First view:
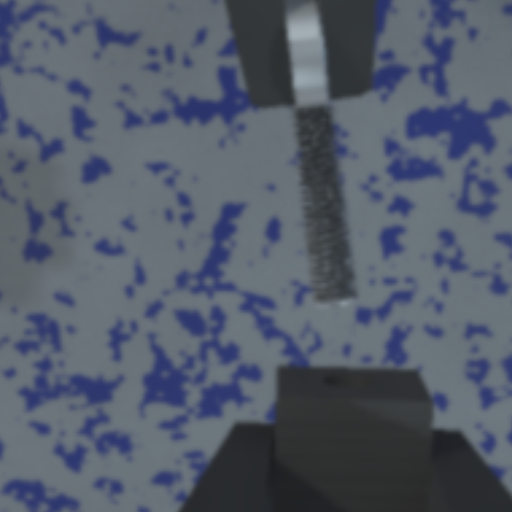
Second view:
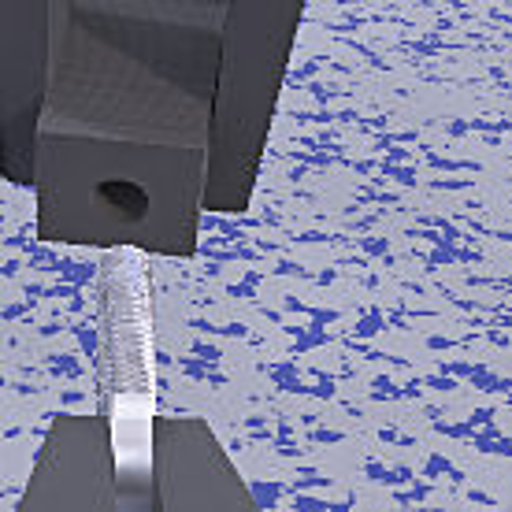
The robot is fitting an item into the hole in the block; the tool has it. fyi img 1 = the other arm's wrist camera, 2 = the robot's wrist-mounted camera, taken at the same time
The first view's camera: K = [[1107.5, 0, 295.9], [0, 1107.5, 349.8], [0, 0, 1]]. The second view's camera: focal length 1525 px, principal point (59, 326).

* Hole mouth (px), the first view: (348, 380)
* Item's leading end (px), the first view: (335, 301)
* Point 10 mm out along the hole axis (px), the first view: (351, 300)
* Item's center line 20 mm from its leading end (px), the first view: (315, 134)
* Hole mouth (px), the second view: (119, 202)
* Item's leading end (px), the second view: (124, 264)
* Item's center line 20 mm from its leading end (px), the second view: (126, 406)
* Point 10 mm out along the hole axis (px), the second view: (105, 263)
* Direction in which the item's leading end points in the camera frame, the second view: [0.02, -0.72, 0.69]
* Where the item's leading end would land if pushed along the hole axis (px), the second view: (137, 203)
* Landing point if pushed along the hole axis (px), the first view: (332, 380)

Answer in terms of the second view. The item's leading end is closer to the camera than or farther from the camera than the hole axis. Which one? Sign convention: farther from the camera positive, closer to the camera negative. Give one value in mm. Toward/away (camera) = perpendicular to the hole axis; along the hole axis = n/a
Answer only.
-0.3

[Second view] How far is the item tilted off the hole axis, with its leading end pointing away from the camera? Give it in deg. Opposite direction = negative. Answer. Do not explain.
1.3

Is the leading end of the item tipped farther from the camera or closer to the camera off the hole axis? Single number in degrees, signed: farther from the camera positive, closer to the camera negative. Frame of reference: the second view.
1.3

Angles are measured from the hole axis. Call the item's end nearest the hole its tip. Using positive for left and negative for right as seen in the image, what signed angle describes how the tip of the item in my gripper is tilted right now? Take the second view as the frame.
8.6°
